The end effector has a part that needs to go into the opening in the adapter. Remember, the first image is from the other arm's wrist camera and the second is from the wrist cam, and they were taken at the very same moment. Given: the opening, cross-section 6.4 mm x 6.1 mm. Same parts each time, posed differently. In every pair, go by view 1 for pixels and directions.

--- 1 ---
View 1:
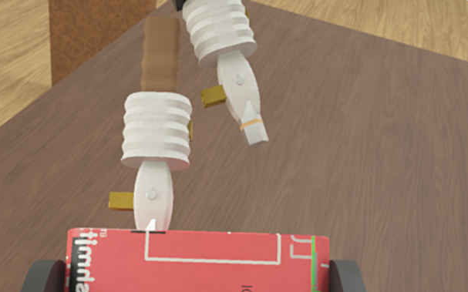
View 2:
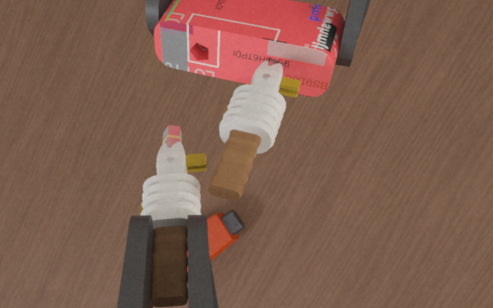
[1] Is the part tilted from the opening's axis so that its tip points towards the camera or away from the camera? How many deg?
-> away, 6.2°

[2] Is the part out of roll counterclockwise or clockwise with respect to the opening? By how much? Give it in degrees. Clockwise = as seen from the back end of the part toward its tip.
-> counterclockwise, 6.8°
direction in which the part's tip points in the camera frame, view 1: [0.31, 0.95, -0.06]

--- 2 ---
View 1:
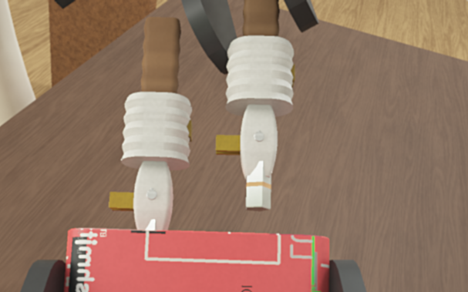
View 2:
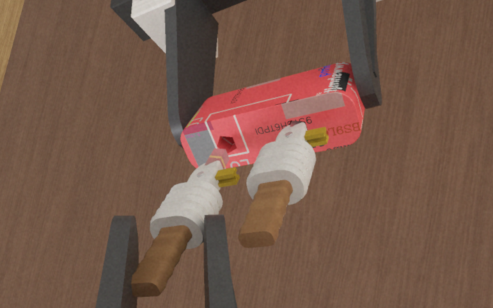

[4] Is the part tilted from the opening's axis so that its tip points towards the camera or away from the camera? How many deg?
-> 0.0°

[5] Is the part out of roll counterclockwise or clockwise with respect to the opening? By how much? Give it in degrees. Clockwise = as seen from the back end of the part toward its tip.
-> 0.0°
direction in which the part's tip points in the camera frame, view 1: [-0.03, 0.99, -0.14]

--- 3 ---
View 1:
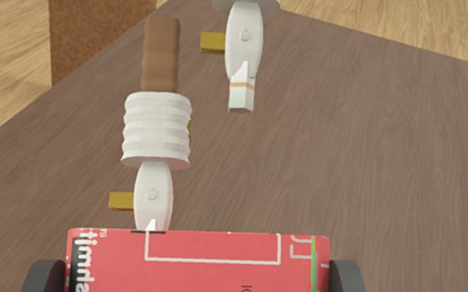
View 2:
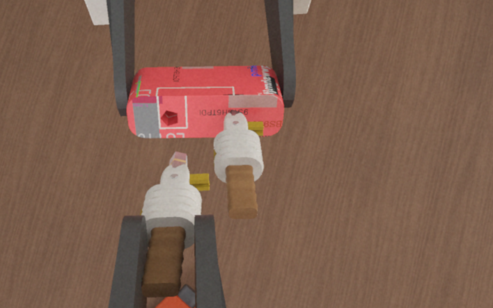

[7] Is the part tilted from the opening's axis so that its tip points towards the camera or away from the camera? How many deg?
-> away, 7.4°

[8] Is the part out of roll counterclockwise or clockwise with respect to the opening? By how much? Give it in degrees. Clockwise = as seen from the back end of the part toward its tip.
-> counterclockwise, 4.0°
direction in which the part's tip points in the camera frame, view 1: [-0.06, 1.00, -0.01]

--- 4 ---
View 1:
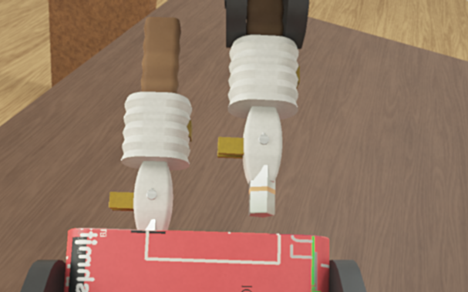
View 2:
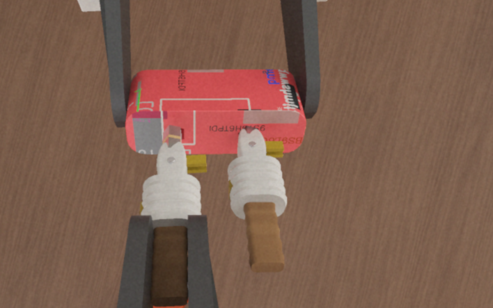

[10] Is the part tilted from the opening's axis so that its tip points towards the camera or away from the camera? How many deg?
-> towards, 1.0°

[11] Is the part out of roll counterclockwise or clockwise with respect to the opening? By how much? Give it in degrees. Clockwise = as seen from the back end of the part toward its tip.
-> counterclockwise, 3.6°
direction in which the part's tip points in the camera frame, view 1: [-0.03, 0.99, -0.16]

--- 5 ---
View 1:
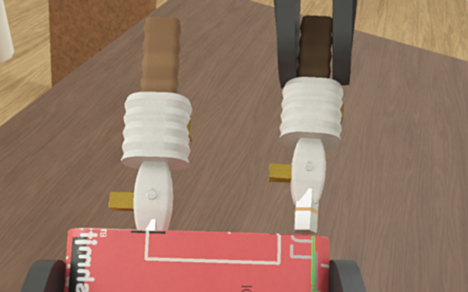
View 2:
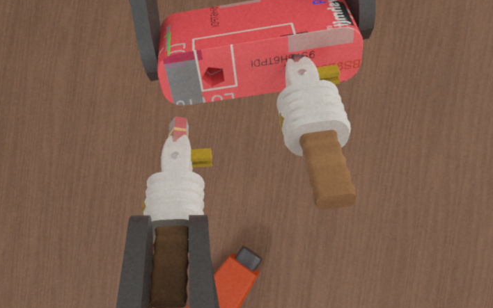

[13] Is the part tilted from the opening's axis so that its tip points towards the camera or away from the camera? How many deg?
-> towards, 4.7°

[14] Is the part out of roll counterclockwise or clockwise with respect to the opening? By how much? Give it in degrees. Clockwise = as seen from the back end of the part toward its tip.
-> clockwise, 2.3°
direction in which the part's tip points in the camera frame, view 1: [-0.09, 0.97, -0.22]
